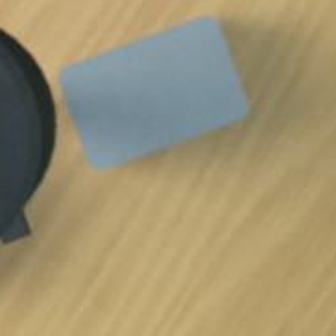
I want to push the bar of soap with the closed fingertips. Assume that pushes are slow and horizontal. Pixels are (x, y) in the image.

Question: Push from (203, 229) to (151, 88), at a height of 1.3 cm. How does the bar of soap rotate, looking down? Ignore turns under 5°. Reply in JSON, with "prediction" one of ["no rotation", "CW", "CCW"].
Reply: {"prediction": "no rotation"}
